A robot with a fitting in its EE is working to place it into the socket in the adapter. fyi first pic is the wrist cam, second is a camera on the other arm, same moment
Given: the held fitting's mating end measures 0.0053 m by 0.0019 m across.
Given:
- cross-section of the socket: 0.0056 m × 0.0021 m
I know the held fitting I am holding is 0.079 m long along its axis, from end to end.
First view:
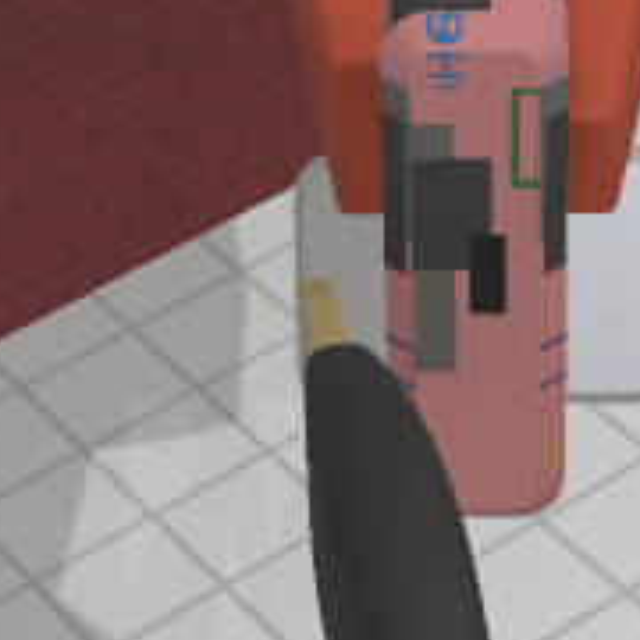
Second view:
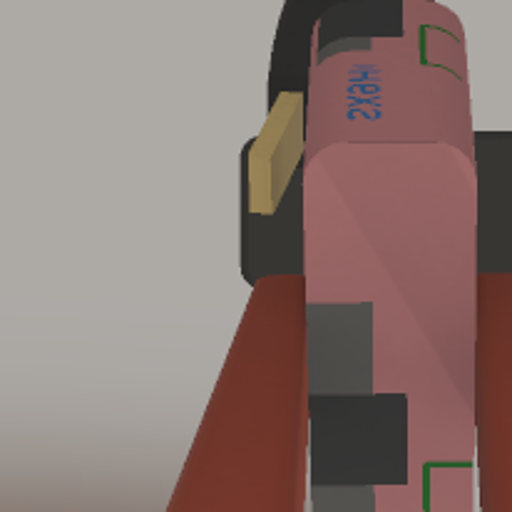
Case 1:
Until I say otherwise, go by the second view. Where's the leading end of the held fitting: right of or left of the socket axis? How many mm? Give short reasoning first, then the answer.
Tip at [260, 185], socket at [399, 214]
Gap along the axis ≈ 0.3 mm
Pushed straight in, it lands at [259, 187]
Its miss has a component of 140.8 px left
Scale that way ≈ 12.54 px/mm
Offset = 140.8 / 12.54 = 11.2 mm
So: left, 11.2 mm
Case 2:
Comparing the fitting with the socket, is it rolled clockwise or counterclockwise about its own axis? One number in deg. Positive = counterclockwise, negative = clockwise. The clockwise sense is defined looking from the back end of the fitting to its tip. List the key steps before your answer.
Across its tip, its midline runs from [248, 184] to [271, 186]
Matched to the socket, that would run from [248, 184] to [271, 186]
So it's rolled about 0°
So: 0
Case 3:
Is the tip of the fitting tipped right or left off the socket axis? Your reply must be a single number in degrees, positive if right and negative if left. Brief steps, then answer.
Tip at [260, 185]
10 mm back along its center line: [287, 129]
If it were straight, that would be at [265, 127]
The difference has a component of 22.2 px right
At about 11.97 px/mm, that's 22.2 / 11.97 = 1.9 mm
Its back end leans asin(1.9 / 10) = 11° that way, so its tip points left
So: -11
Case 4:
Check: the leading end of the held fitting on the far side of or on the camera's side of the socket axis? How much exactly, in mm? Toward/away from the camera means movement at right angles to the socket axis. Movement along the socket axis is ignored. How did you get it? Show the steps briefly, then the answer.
Tip at [260, 185], socket at [399, 214]
Gap along the axis ≈ 0.3 mm
Pushed straight in, it lands at [259, 187]
Its miss has a component of 21.8 px towards the camera
Scale that way ≈ 10.88 px/mm
Offset = 21.8 / 10.88 = 2.0 mm
So: camera's side, 2.0 mm
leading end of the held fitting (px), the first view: [314, 314]
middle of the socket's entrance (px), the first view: [487, 275]
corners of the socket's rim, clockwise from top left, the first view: [470, 236], [504, 236], [504, 312], [471, 313]
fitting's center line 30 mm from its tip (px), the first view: [389, 572]
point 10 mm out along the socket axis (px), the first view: [487, 356]
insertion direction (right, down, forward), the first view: [0.02, -0.53, 0.85]
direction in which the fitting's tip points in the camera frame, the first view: [-0.17, -0.51, 0.84]
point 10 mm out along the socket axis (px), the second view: [398, 155]
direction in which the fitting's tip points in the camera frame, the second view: [-0.18, 0.41, -0.89]
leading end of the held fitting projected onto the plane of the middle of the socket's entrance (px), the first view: [314, 311]
